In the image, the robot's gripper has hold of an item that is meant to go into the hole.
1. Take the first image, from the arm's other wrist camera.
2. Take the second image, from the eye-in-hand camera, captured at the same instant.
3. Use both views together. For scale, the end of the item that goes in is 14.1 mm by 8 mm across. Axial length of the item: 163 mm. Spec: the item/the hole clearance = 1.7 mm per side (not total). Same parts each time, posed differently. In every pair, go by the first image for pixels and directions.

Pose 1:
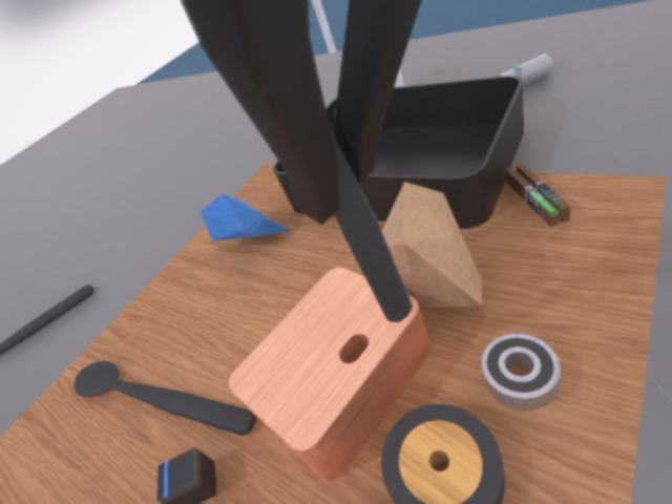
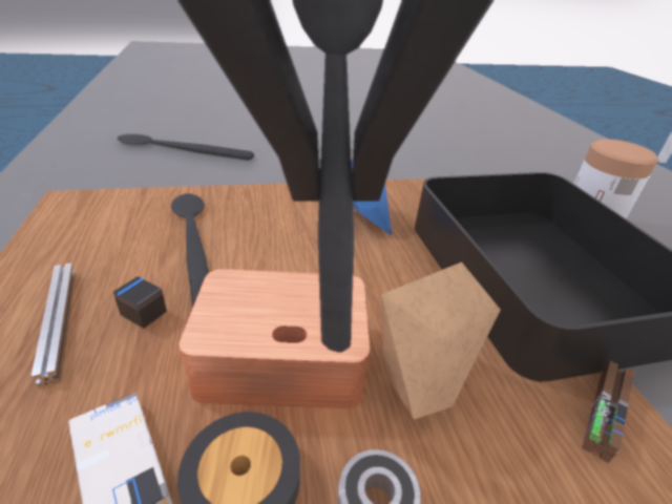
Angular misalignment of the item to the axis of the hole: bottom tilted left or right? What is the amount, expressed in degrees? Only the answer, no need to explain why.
3.1° right
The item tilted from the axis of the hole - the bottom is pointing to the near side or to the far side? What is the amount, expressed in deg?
1.8° to the far side
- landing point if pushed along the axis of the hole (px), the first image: (405, 326)
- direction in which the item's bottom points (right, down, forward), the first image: [0.36, 0.65, 0.66]
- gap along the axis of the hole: 9 mm

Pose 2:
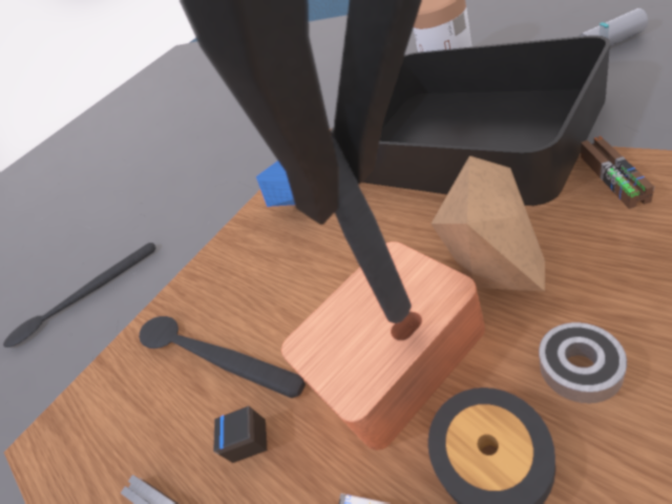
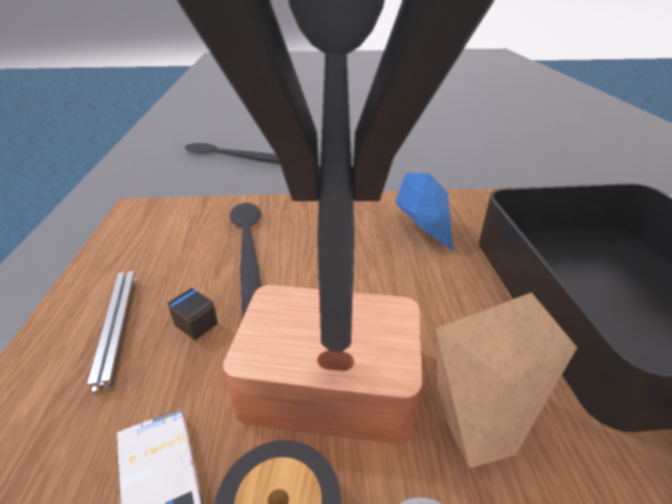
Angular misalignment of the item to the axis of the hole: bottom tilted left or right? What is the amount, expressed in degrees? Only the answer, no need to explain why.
0.0°
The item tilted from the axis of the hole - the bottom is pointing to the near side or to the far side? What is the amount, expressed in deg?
0.1° to the near side
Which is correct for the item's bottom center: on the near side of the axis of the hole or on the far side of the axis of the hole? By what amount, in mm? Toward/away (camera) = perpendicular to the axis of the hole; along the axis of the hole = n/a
0 mm
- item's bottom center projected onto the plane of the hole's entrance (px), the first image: (405, 325)
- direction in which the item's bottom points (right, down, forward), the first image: [0.36, 0.65, 0.66]
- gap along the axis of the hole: 8 mm

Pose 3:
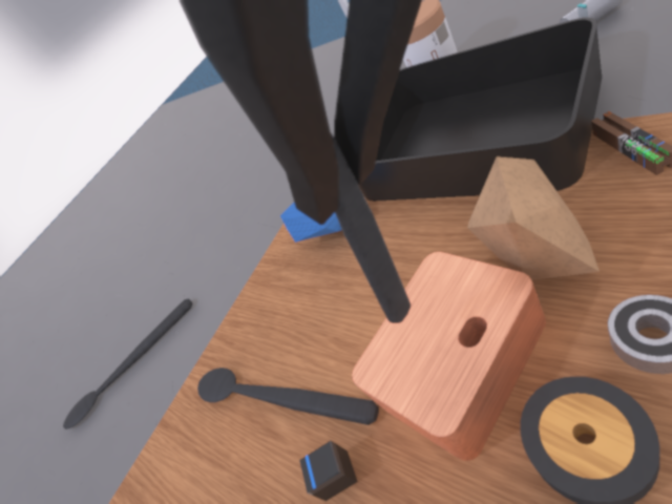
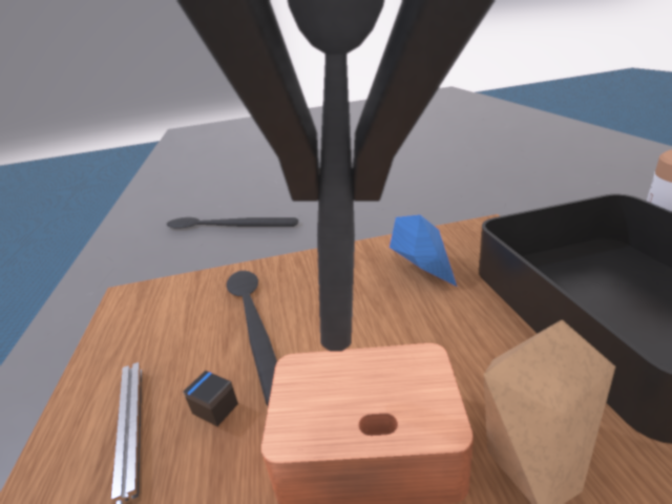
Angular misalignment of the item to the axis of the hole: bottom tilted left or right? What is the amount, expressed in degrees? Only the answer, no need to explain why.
8.3° left
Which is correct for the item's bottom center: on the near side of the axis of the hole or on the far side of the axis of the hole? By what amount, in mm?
10 mm to the far side
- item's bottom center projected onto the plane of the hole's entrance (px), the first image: (423, 343)
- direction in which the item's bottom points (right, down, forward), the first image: [0.36, 0.65, 0.66]
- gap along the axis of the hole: 28 mm

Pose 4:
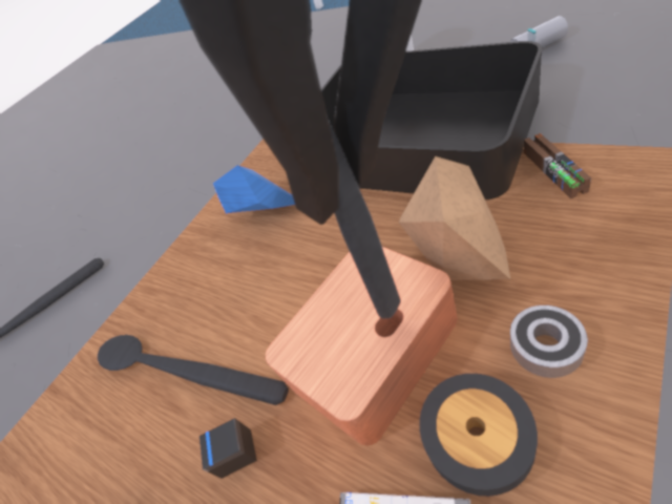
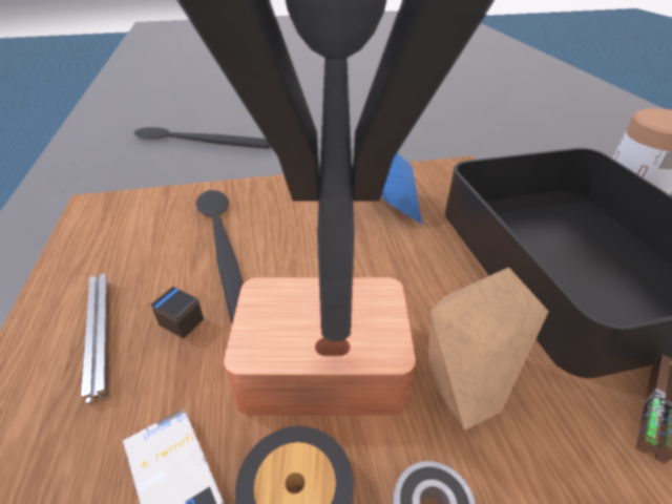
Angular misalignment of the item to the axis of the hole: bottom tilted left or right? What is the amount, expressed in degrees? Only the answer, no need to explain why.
0.1° right
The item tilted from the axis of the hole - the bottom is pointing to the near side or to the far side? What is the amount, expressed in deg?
0.1° to the near side
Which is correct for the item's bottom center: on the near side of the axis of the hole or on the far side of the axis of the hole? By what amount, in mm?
1 mm to the near side
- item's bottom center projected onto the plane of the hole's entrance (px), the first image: (395, 322)
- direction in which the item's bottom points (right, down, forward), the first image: [0.31, 0.63, 0.71]
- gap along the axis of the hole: 11 mm

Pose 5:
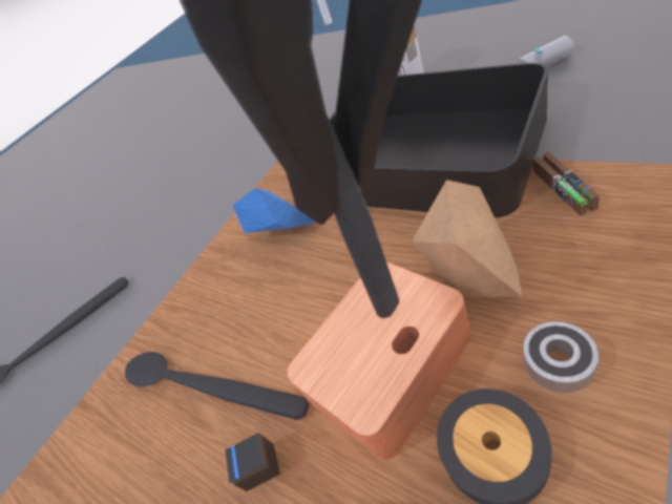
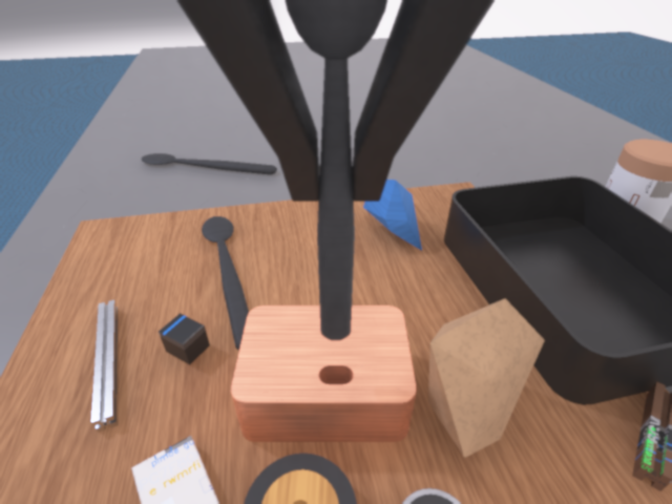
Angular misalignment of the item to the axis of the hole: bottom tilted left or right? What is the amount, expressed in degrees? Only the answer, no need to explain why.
1.6° left
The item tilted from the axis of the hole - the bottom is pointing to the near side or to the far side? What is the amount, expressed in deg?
2.2° to the far side
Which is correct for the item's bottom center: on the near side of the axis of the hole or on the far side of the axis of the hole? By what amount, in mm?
2 mm to the far side
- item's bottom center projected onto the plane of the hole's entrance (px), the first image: (402, 338)
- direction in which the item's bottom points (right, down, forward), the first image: [0.30, 0.63, 0.72]
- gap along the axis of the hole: 27 mm

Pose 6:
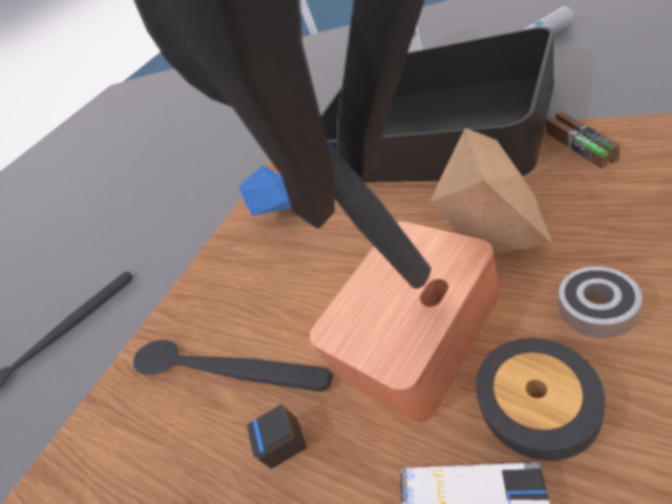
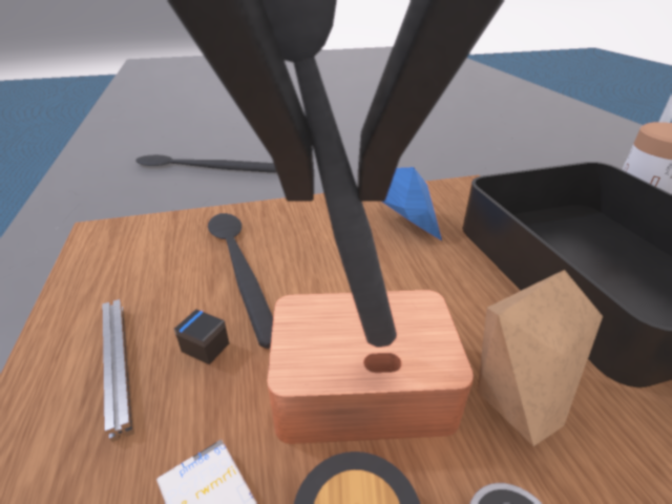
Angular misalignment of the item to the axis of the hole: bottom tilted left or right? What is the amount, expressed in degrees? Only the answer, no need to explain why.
10.1° right
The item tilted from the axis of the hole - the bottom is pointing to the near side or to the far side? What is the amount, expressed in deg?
10.3° to the far side
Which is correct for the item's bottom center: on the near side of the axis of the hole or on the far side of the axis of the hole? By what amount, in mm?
3 mm to the far side
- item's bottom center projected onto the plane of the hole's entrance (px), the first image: (426, 289)
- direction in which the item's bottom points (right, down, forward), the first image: [0.50, 0.46, 0.74]
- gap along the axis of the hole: 8 mm
